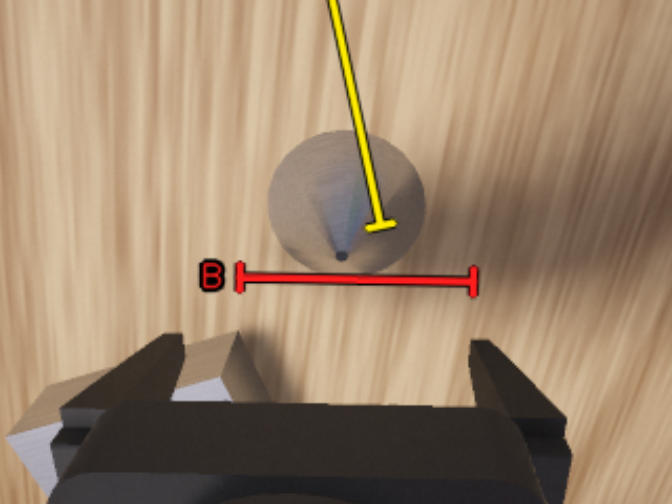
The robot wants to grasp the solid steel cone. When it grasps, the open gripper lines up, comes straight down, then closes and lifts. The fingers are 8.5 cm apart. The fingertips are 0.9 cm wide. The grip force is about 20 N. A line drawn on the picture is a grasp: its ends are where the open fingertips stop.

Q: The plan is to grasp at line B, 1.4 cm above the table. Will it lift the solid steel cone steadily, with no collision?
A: No.
